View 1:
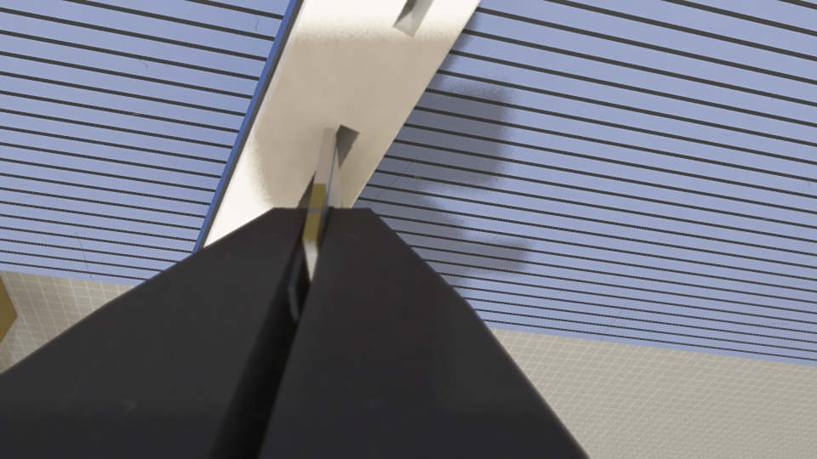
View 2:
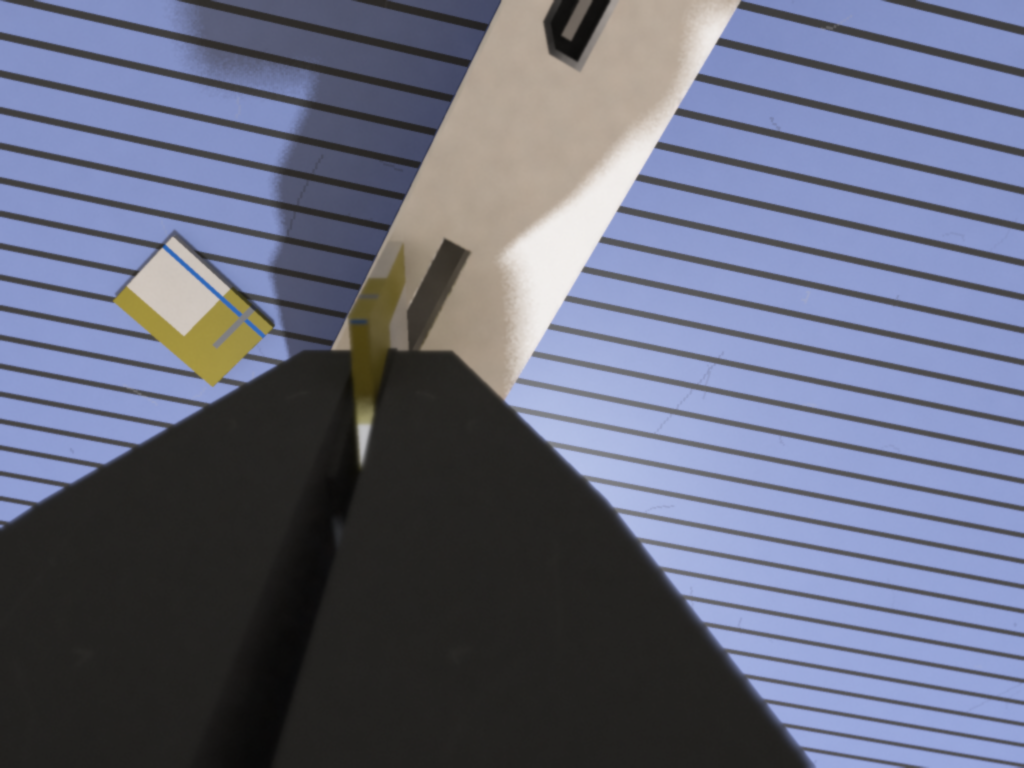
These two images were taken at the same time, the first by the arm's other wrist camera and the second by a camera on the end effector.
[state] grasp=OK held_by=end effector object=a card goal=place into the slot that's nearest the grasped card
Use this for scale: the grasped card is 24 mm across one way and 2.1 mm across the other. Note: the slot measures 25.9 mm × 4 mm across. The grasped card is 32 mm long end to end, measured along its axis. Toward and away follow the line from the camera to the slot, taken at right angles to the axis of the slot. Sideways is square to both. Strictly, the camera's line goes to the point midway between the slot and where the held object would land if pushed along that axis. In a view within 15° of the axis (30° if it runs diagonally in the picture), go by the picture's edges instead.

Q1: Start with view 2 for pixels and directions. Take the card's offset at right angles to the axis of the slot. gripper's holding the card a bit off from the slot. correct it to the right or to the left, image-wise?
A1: to the right

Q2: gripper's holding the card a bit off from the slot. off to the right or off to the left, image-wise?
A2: to the left

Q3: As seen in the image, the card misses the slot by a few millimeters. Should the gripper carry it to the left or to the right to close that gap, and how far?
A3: To the right, 2.1 mm

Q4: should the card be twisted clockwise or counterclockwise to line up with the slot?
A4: clockwise

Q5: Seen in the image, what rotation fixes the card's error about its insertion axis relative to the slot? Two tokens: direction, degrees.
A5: clockwise 28

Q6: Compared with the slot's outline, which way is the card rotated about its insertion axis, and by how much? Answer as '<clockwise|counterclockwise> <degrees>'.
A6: counterclockwise 28
